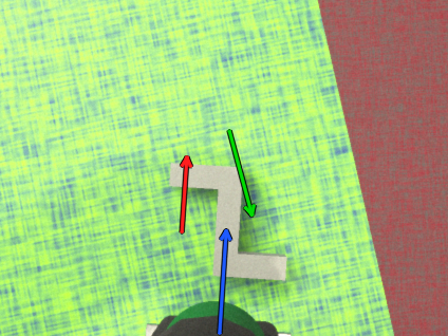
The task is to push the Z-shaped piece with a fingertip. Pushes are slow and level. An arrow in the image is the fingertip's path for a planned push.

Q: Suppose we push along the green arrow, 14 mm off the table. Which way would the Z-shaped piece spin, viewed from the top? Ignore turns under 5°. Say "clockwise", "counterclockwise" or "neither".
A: clockwise
